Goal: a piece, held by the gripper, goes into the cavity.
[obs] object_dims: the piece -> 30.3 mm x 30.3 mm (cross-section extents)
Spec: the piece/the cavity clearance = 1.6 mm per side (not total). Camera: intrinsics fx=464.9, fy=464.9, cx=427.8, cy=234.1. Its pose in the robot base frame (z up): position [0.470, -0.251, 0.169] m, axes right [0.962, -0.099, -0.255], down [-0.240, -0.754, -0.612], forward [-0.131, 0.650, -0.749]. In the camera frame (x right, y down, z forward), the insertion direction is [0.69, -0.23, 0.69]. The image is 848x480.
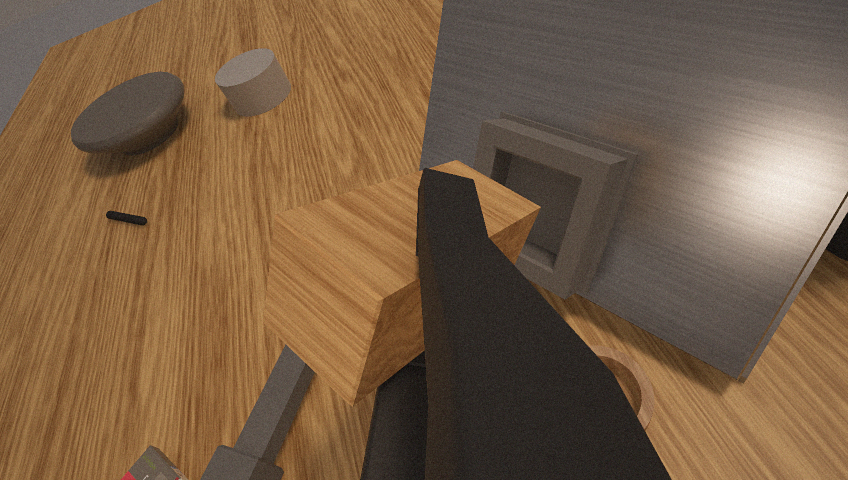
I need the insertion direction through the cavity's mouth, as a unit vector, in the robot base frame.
[0.63, 0.56, -0.55]
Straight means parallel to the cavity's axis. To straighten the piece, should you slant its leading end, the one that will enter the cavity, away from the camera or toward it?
toward
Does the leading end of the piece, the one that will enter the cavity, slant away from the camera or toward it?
away
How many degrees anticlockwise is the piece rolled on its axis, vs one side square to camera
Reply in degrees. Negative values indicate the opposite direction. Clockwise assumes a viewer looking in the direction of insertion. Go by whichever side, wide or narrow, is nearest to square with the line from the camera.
35.5
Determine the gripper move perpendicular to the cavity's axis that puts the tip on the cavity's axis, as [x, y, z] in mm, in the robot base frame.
[-1.1, 0.7, -0.5]
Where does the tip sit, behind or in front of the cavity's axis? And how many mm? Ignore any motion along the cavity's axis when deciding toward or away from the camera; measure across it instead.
in front, 1 mm
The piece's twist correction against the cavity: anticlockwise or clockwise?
The twist correction is anticlockwise.
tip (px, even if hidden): (481, 224)
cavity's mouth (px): (522, 208)
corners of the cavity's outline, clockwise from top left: (495, 148), (578, 180), (551, 269), (477, 231)
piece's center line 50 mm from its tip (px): (372, 281)
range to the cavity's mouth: 16.8 cm
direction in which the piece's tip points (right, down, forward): [0.60, -0.29, 0.75]
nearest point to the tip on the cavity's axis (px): (478, 224)
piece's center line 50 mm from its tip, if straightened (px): (354, 269)
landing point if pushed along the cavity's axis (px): (526, 208)
